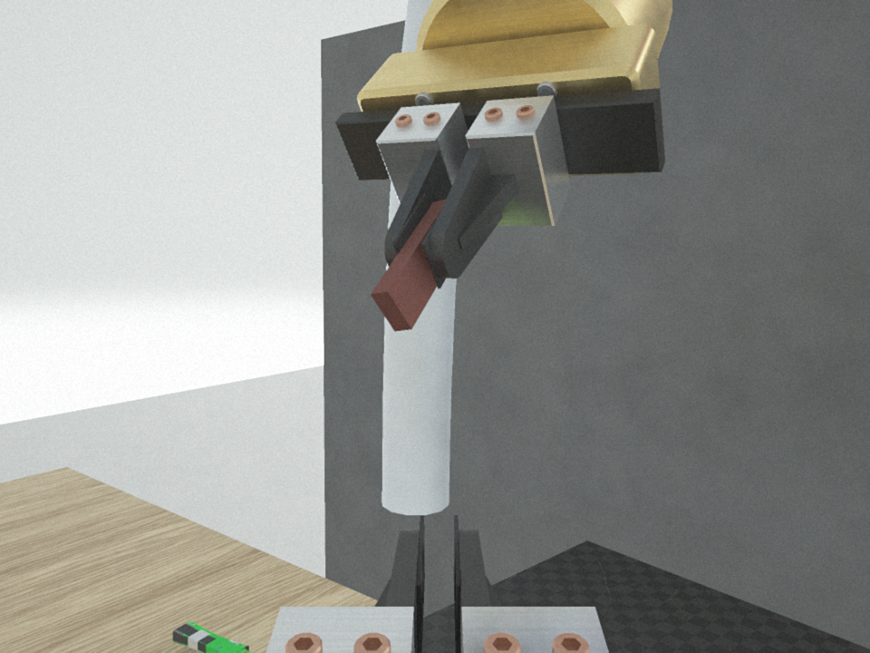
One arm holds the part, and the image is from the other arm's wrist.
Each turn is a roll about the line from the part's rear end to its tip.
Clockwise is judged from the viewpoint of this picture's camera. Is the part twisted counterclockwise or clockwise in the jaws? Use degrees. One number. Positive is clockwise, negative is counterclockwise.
-13

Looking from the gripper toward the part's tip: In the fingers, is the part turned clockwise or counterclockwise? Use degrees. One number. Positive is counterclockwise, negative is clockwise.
-13

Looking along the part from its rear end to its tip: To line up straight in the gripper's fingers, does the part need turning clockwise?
no

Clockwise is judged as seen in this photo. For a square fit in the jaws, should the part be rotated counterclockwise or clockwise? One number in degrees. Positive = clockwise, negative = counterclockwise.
13
